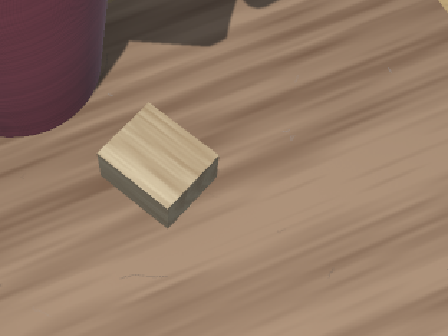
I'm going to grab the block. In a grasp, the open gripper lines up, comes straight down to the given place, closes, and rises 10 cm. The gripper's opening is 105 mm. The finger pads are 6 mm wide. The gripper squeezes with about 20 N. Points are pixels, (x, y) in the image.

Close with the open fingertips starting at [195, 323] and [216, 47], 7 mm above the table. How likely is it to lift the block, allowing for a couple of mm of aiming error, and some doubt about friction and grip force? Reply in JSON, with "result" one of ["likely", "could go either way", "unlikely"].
{"result": "unlikely"}
